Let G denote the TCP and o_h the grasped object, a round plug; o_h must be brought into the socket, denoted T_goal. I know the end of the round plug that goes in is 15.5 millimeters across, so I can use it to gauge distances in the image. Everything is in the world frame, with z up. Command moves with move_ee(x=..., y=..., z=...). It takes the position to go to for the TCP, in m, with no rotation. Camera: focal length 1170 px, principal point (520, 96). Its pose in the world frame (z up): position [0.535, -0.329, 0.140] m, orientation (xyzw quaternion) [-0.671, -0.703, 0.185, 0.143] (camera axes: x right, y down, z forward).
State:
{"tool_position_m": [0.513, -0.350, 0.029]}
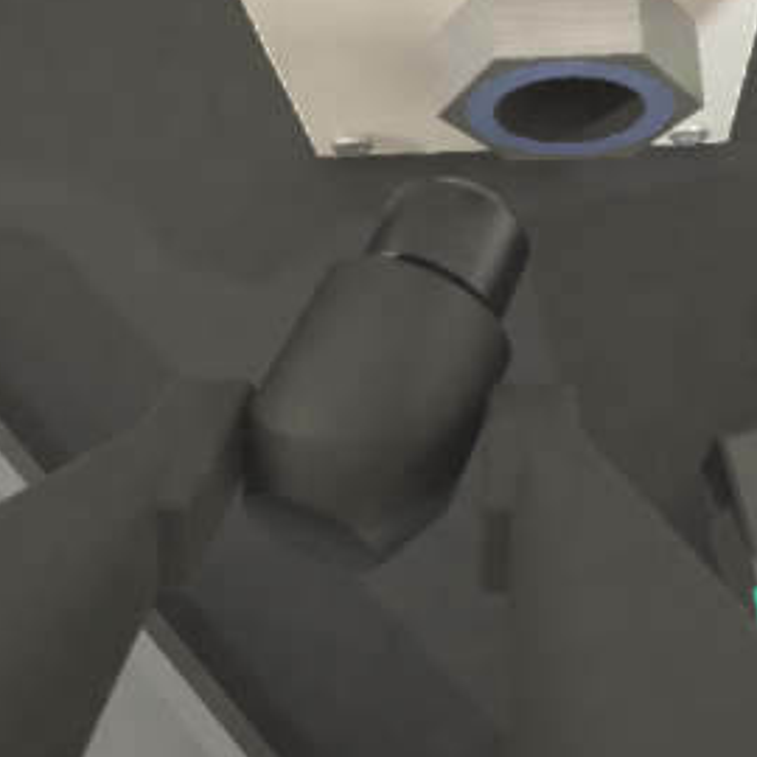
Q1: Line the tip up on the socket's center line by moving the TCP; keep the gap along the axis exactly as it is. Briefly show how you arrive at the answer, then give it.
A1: Now at [0.513, -0.350, 0.029]
Move by [-0.001, 0.011, 0.007]
x: 0.513 - 0.001 = 0.512
y: -0.350 + 0.011 = -0.339
z: 0.029 + 0.007 = 0.036
=> move_ee(x=0.512, y=-0.339, z=0.036)
